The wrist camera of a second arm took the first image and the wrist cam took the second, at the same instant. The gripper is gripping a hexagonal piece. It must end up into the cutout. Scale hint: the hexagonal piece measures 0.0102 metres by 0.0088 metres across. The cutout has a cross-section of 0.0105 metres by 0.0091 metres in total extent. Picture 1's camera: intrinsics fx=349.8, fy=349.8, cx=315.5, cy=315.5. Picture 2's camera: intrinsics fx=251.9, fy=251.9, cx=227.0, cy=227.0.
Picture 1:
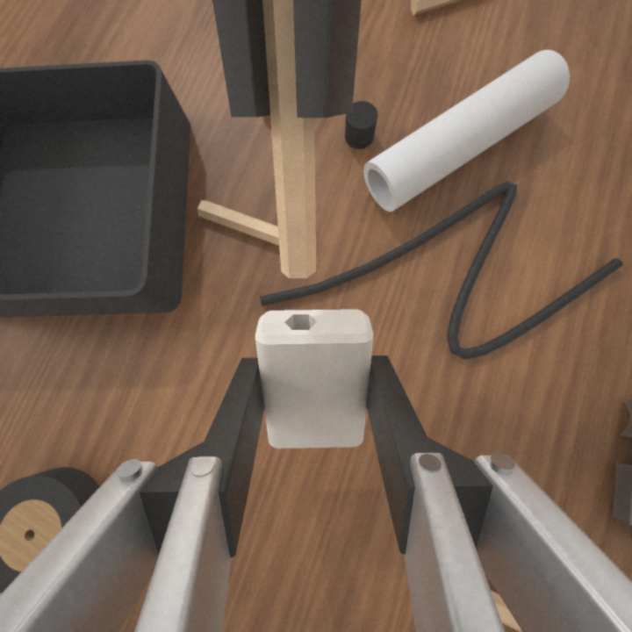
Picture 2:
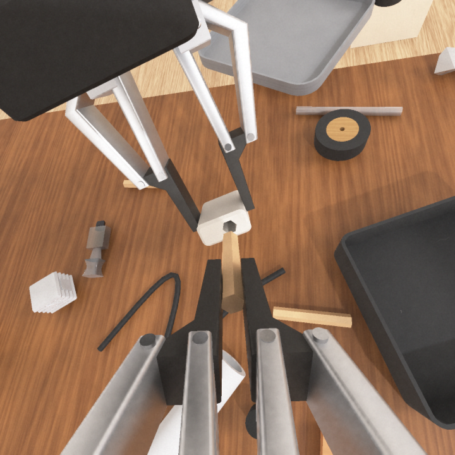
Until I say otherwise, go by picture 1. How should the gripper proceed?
It's lined up and straight, so guide it straight in.
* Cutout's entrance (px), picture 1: [300, 321]
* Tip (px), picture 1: [298, 271]
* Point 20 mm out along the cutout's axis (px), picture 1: [298, 264]
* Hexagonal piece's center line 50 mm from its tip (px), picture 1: [290, 58]
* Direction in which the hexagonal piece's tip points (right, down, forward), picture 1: [0.01, 0.84, 0.54]
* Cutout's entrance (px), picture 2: [229, 227]
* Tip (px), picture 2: [230, 238]
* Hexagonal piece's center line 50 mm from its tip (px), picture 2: [231, 287]
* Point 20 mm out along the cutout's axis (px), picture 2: [230, 240]
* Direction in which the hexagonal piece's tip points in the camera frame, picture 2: [-0.01, -0.40, 0.92]
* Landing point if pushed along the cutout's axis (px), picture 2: [229, 226]
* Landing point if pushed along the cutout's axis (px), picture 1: [300, 322]
